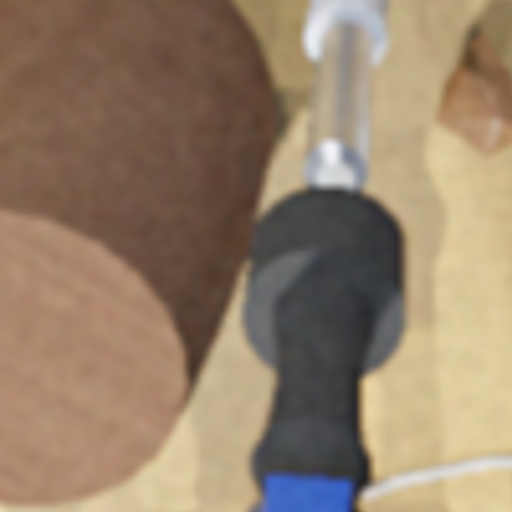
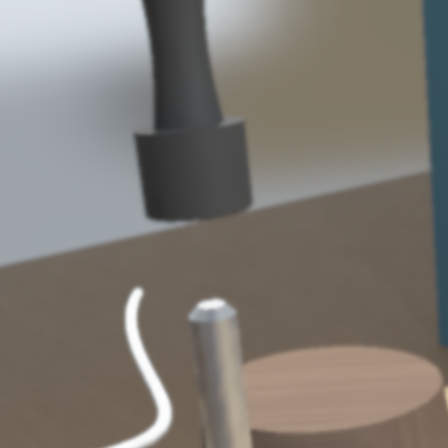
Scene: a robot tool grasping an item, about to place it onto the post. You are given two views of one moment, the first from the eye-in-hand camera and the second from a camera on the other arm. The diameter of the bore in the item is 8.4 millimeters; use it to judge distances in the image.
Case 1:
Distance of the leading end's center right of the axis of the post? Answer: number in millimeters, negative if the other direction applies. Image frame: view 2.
0.0
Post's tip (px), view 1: (335, 179)
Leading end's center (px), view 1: (329, 250)
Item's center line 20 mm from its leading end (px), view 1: (321, 352)
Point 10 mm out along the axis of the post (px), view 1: (331, 222)
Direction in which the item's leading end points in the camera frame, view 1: [0.06, -0.61, 0.79]
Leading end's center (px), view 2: (199, 210)
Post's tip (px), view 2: (211, 304)
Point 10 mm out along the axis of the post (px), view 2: (204, 247)
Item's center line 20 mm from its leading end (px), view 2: (184, 87)
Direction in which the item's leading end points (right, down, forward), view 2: [0.10, 0.94, 0.33]
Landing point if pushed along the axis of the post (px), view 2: (211, 304)
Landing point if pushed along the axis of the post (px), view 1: (335, 179)
